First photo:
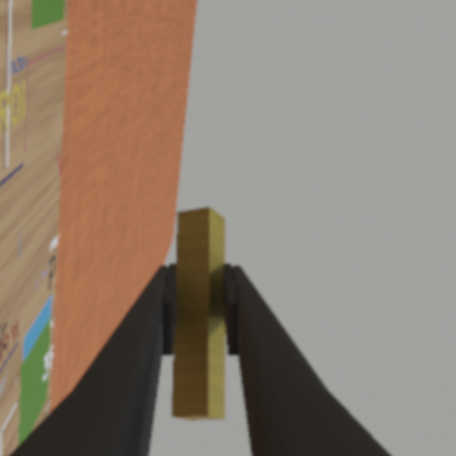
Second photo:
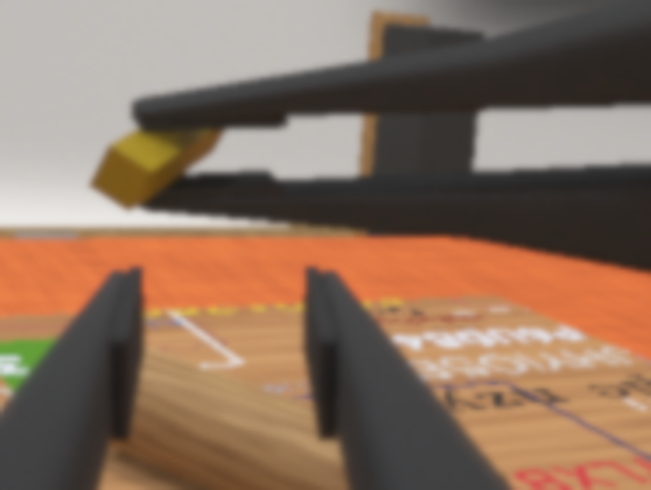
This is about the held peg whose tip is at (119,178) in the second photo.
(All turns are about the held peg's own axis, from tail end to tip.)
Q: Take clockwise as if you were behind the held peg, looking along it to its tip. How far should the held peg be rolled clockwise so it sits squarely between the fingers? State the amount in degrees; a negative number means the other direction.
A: +26

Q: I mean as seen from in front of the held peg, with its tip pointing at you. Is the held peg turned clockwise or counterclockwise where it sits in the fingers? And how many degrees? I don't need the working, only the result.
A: 26° clockwise
